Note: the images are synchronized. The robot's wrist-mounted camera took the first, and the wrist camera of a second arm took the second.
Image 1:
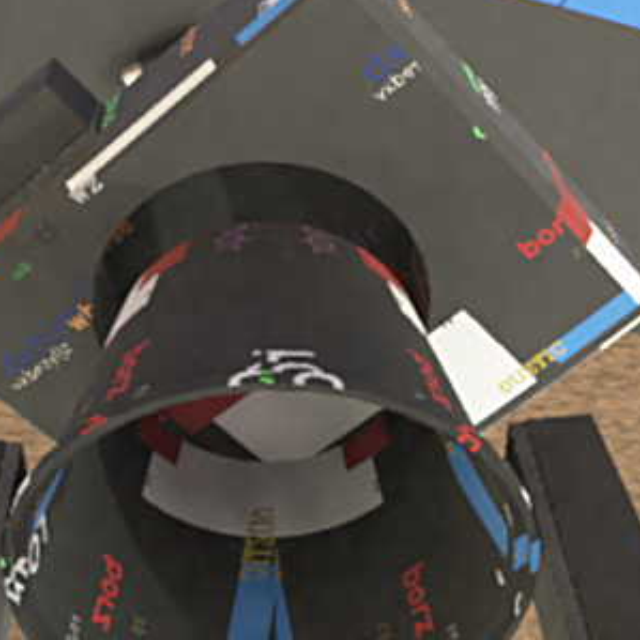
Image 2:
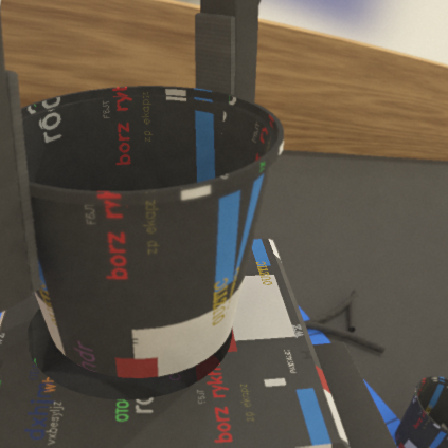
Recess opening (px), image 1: (261, 311)
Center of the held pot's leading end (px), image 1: (267, 351)
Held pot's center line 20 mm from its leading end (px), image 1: (268, 440)
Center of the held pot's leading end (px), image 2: (140, 316)
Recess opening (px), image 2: (129, 328)
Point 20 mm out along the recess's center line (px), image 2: (125, 259)
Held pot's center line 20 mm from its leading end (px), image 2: (136, 243)
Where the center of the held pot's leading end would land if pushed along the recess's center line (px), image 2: (141, 332)
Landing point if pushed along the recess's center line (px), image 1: (266, 330)

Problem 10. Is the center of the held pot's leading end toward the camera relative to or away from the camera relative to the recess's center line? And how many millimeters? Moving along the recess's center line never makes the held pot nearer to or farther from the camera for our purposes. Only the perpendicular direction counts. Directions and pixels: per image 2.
Toward, 1.8 mm

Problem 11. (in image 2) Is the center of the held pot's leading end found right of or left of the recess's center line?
Right

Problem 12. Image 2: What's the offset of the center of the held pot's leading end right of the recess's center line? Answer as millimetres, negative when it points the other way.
2.9

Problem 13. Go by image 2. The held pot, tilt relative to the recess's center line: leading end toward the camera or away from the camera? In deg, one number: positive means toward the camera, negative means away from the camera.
-1

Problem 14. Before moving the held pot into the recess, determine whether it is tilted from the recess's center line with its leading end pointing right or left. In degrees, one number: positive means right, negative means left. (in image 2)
1

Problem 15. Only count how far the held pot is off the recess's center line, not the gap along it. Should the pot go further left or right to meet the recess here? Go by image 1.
left

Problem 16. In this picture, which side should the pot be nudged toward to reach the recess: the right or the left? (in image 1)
It should be nudged toward the left.
